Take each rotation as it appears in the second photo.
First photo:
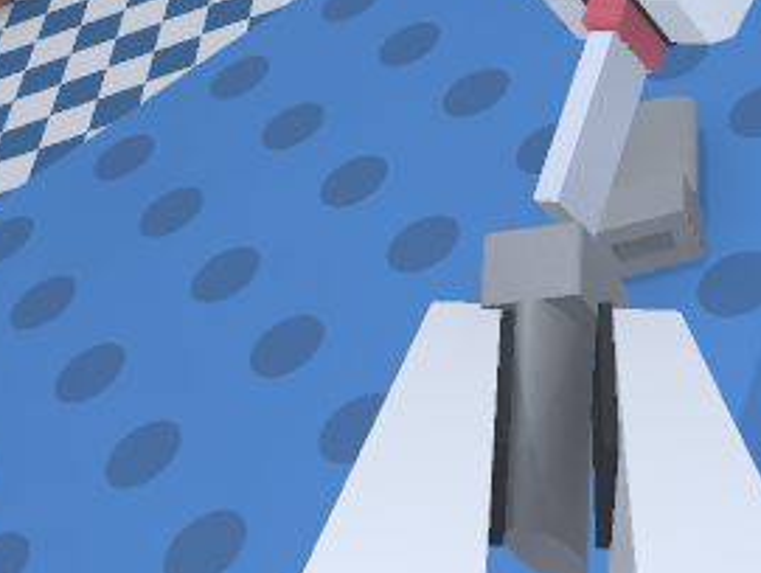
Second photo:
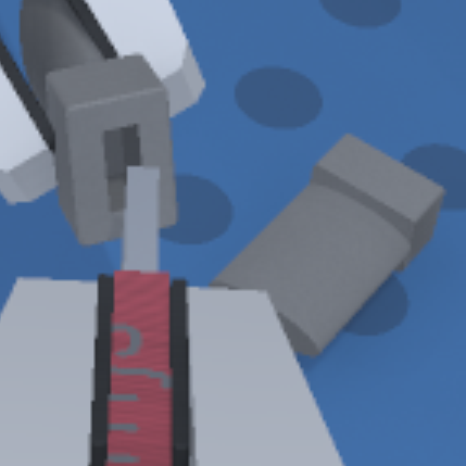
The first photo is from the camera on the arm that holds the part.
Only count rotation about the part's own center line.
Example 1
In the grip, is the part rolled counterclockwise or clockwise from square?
Clockwise

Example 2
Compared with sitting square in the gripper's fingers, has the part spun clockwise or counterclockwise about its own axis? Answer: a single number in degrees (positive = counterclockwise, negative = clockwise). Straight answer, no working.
-21

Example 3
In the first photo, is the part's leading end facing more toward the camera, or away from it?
Away

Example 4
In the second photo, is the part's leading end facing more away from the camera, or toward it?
Toward
